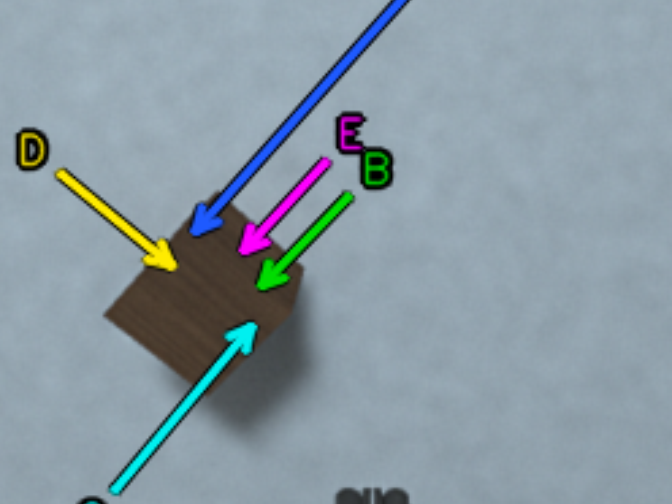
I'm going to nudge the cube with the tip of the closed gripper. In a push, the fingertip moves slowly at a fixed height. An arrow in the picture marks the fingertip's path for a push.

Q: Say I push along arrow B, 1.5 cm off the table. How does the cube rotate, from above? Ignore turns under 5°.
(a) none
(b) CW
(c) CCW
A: b
